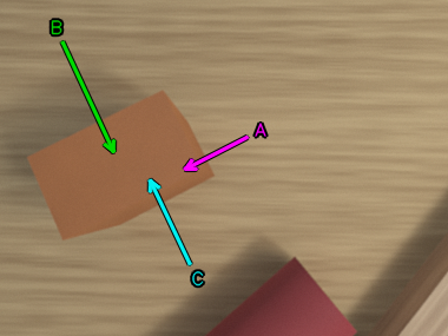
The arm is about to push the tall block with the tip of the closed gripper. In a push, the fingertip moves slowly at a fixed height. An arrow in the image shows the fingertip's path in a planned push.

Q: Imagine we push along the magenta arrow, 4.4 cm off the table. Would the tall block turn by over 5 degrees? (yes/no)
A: yes

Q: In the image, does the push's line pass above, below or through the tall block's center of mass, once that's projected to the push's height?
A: Below it

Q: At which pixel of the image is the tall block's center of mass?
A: (138, 168)

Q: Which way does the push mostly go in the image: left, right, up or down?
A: left

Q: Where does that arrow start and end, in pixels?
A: From (246, 137) to (185, 168)
